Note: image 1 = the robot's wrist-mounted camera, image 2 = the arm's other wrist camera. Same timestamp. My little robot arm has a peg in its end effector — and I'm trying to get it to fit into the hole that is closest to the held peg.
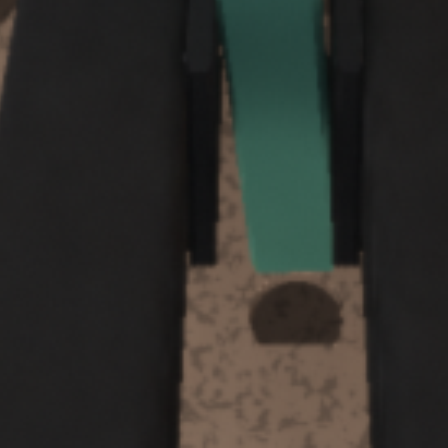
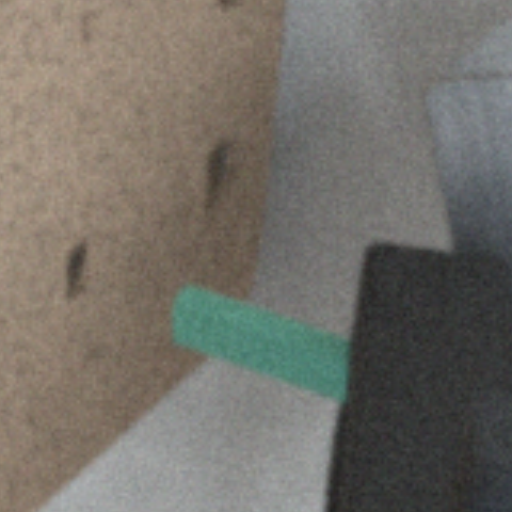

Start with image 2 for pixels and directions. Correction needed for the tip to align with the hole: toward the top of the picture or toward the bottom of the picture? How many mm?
1 mm up

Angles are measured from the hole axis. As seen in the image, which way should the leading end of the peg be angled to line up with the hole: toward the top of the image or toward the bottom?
top

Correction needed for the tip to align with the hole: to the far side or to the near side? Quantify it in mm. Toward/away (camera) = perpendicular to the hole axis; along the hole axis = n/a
1 mm to the far side

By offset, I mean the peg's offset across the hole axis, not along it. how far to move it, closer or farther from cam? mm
farther, 1 mm
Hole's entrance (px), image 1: x=296, y=316
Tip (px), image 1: x=294, y=248
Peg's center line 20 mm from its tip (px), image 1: x=282, y=134
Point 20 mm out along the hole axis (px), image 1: x=293, y=219
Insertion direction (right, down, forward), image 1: [0.02, 0.63, 0.78]
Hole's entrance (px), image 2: x=80, y=269
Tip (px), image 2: x=182, y=313
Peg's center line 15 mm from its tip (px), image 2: x=285, y=349
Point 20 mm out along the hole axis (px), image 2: x=209, y=320
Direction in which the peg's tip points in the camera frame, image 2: [-0.91, -0.26, 0.31]
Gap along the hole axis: 16 mm
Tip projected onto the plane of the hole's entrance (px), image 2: x=76, y=272
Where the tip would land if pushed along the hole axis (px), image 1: x=297, y=325
